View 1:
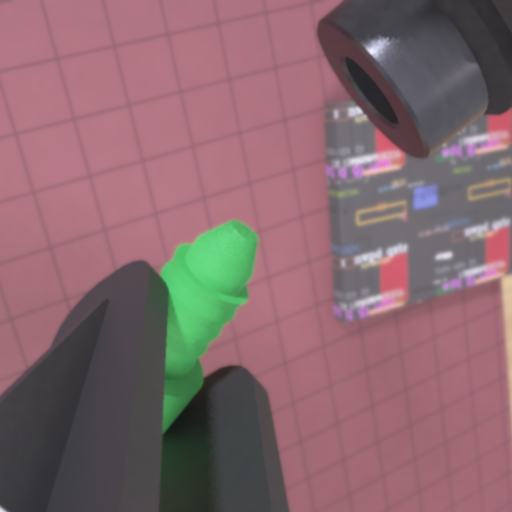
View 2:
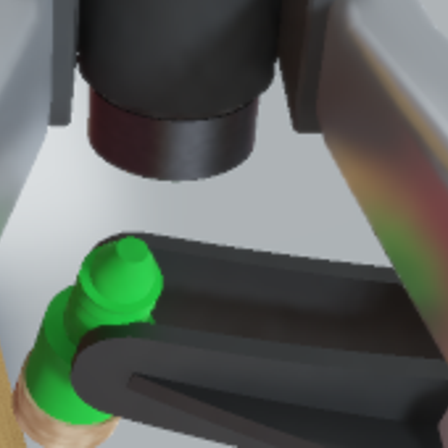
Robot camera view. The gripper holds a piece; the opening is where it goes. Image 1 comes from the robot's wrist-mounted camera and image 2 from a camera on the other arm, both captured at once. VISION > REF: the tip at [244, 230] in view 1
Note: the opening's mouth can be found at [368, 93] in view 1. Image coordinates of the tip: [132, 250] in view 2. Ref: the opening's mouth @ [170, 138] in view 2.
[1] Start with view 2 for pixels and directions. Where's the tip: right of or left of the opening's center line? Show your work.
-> Tip at [132, 250], opening at [170, 138]
Gap along the axis ≈ 21.5 mm
Pushed straight in, it lands at [140, 115]
Its miss has a component of 31.8 px left
Scale that way ≈ 8.2 px/mm
Offset = 31.8 / 8.2 = 3.9 mm
=> left
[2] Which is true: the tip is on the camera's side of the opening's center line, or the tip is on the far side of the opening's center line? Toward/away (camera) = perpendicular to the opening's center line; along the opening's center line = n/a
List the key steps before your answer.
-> View 2: tip at [132, 250], opening at [170, 138]
View 1: tip at [244, 230], opening at [368, 93]
Let g be the gap along the axis, d the offset away from view 2's camera, and s the offset to the right in view 2
s ≈ -3.9 mm
In view 2 it looks 15.7 mm out along the axis: 0.86 g - 0.52 d - 0.01 s = 15.7
In view 1 it looks 3.7 mm across the axis (down is positive): 0.94 d + 0.33 s = 3.7
Solving: g = 21.4 mm, d = 5.3 mm
=> far side
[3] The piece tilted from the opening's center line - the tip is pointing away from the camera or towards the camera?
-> towards
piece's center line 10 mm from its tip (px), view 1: [201, 287]
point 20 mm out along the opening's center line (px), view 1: [234, 201]
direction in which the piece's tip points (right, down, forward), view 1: [0.56, -0.74, -0.38]
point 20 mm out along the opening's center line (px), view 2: [161, 266]
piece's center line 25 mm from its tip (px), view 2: [96, 335]
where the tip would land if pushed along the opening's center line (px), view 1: [379, 122]
